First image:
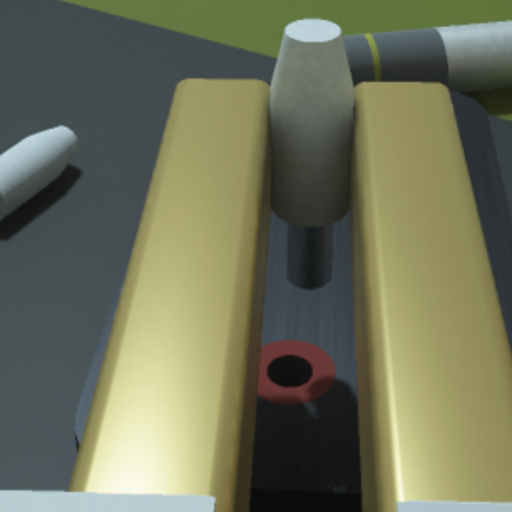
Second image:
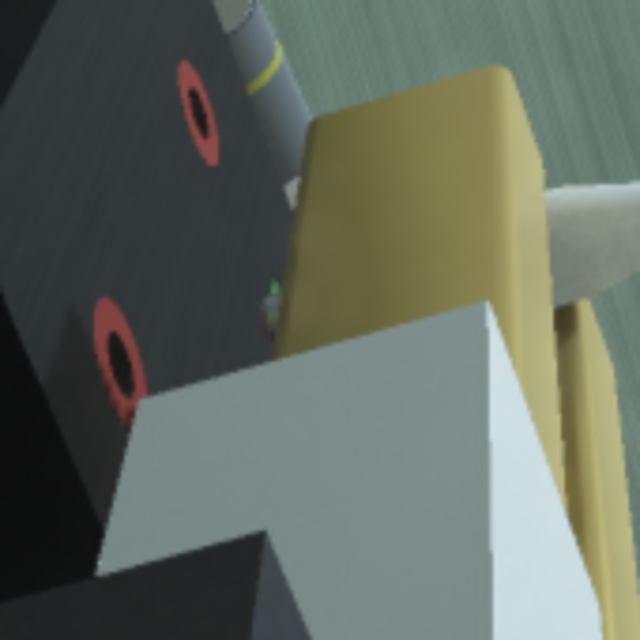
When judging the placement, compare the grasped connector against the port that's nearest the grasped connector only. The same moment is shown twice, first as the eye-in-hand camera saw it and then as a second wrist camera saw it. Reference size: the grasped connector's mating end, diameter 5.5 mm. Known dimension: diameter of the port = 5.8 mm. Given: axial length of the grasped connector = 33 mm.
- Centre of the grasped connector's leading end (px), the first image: (309, 280)
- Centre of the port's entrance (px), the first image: (289, 371)
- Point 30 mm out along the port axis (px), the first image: (290, 162)
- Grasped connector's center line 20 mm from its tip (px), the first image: (311, 136)
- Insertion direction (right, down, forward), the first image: [0.00, 0.90, 0.44]
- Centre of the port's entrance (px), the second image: (120, 365)
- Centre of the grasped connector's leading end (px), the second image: (267, 330)
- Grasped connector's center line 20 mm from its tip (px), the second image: (501, 263)
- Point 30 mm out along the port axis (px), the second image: (474, 263)
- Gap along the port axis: 12 mm
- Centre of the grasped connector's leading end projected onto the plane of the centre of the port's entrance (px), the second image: (135, 368)
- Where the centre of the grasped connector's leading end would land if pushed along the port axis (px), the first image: (308, 354)
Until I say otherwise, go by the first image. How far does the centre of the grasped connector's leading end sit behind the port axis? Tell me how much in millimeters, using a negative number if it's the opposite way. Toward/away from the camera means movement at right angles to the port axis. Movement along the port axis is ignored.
3
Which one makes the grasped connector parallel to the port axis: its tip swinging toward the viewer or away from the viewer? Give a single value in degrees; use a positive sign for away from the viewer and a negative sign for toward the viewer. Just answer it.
0.0
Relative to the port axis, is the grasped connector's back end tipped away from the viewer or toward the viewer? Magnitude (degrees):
0.0 deg
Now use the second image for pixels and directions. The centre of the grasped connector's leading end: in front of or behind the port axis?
Behind
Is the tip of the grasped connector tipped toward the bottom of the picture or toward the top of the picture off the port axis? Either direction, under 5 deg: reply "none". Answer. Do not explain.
none
